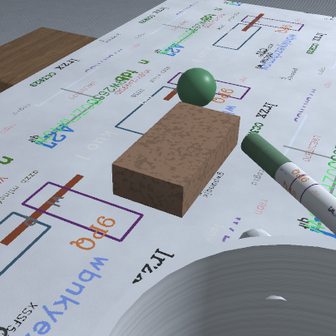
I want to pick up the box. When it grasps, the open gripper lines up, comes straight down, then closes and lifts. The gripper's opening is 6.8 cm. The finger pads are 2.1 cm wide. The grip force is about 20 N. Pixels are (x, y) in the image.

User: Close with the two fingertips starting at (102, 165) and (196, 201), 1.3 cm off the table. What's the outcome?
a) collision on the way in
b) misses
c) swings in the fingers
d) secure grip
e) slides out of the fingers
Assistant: d
